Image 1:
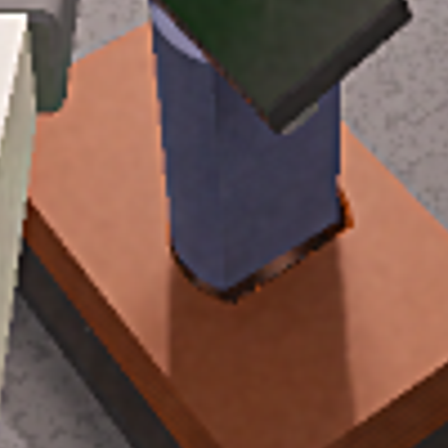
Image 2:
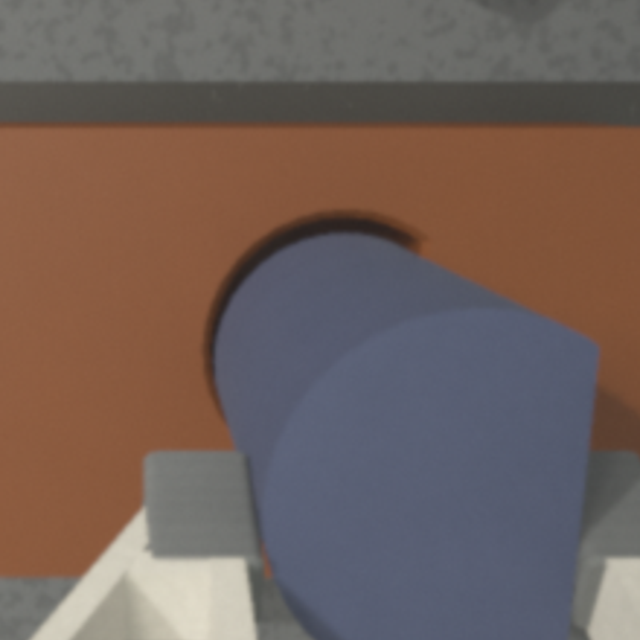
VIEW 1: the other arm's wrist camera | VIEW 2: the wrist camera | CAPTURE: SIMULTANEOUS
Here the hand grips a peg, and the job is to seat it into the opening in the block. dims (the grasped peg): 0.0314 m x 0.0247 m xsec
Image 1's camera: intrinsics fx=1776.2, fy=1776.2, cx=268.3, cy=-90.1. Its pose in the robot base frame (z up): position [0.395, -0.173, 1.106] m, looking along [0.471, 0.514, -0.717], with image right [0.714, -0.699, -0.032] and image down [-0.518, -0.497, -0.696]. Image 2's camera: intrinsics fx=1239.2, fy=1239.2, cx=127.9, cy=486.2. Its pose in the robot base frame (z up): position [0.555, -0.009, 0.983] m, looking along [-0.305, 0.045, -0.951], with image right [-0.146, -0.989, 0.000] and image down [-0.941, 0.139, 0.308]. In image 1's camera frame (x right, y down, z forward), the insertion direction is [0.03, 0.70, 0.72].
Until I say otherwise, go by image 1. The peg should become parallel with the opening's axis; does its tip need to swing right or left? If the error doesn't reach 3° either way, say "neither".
neither

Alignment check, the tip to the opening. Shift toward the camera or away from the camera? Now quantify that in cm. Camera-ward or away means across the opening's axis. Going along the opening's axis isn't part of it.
0.0 cm

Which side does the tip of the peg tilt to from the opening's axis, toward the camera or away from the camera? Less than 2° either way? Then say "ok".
ok

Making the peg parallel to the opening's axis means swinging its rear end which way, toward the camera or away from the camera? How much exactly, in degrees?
1.2° toward

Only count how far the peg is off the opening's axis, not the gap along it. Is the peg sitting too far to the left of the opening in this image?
Yes

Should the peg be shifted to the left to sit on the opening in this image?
No
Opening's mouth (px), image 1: [260, 226]
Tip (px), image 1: [254, 222]
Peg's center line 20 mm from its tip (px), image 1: [251, 156]
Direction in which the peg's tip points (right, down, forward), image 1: [0.02, 0.71, 0.70]
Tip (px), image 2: [339, 360]
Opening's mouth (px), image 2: [339, 348]
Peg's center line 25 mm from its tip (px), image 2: [375, 403]
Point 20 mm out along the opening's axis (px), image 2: [368, 385]
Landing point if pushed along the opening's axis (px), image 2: [336, 357]
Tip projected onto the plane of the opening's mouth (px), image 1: [254, 228]

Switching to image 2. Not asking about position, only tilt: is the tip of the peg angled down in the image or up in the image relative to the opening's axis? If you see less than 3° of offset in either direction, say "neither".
neither
